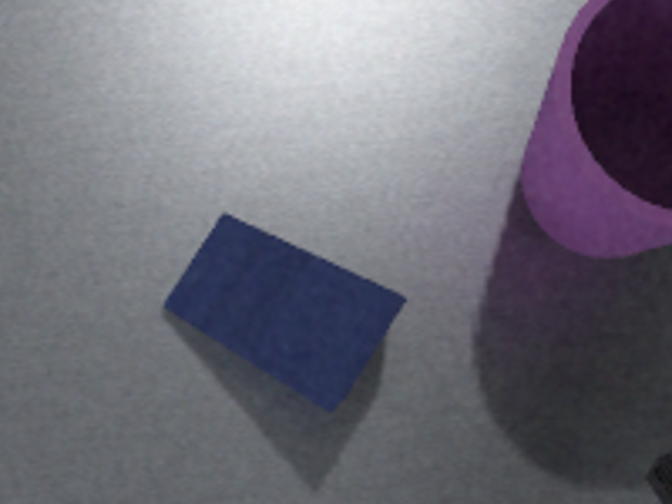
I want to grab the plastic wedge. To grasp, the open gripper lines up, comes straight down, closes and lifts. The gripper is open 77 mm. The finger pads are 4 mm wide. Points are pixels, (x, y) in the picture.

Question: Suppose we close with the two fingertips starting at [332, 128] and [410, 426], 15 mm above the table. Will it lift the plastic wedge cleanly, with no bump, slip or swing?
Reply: No.
